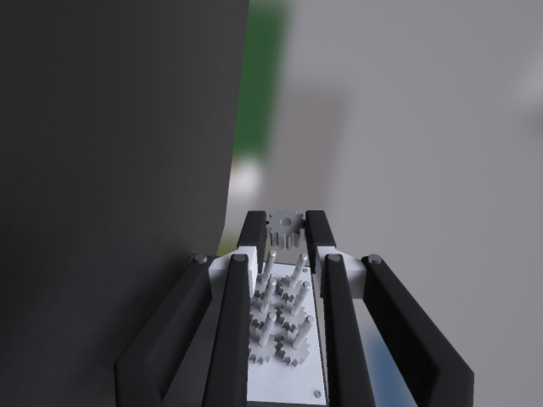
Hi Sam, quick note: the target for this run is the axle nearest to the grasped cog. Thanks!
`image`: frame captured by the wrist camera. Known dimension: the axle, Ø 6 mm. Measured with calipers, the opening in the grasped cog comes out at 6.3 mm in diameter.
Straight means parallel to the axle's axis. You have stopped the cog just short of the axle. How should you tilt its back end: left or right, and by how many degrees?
Right, 12°
